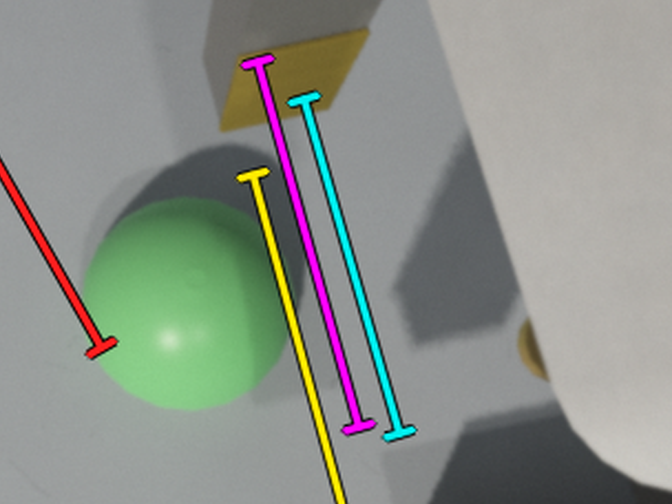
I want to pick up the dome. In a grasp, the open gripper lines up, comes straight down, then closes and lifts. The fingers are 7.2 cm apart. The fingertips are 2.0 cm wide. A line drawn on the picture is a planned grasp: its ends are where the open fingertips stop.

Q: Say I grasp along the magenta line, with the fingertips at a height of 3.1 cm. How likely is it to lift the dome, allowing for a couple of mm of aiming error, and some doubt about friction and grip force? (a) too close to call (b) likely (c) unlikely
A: c
